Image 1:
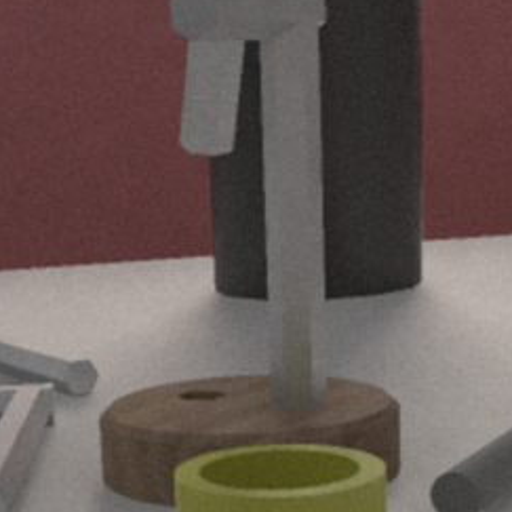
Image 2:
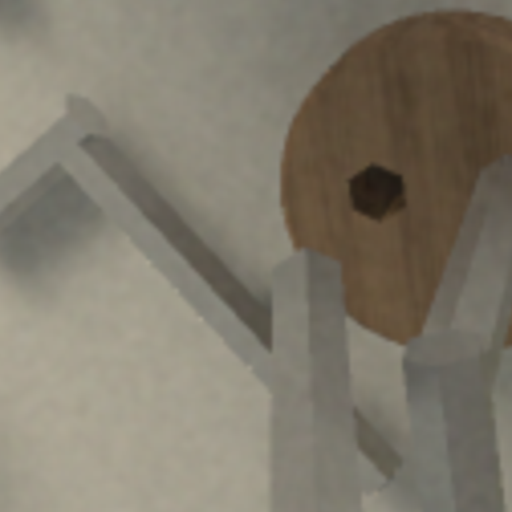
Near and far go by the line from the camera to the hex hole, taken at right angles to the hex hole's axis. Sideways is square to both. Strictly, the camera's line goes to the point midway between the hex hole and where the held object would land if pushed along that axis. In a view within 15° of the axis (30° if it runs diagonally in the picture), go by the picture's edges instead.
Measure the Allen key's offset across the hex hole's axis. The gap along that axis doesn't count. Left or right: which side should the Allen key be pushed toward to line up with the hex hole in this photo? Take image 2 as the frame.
right
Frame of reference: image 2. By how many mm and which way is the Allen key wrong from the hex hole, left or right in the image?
2.3 mm left
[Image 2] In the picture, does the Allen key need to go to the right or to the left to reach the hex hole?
It needs to go to the right.
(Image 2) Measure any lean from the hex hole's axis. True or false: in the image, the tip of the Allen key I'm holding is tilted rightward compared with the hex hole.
False
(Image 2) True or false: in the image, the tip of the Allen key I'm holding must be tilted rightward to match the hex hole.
True
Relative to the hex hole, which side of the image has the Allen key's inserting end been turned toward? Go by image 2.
Left
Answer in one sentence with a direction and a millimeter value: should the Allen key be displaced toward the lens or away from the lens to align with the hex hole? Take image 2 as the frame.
It should be displaced 3.4 mm away from the lens.
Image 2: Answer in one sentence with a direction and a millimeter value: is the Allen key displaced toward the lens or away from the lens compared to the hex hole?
It is displaced 3.4 mm toward the lens.
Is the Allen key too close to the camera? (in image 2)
Yes.
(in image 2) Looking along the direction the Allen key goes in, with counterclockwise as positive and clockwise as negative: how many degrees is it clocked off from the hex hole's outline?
-6°
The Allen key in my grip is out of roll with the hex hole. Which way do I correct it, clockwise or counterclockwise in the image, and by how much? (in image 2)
Counterclockwise, by 6°.
